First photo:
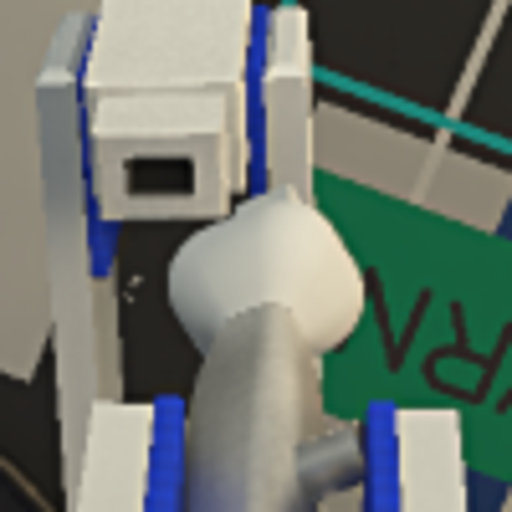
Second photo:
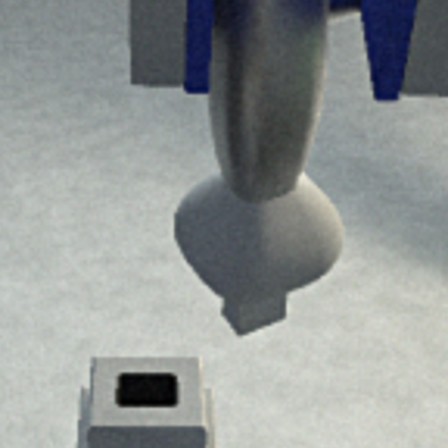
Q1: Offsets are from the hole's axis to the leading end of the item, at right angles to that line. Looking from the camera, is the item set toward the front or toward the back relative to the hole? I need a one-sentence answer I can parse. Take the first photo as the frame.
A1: It is set toward the front.
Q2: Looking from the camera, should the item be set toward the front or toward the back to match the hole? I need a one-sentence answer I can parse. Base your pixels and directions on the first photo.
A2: It should be set toward the back.
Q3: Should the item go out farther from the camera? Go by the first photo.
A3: Yes
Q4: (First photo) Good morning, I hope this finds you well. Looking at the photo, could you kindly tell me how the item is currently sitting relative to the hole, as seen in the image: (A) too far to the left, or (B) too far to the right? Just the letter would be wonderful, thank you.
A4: B
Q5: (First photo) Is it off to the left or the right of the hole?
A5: right
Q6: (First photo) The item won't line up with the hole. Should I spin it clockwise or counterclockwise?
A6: Spin it 26° clockwise.
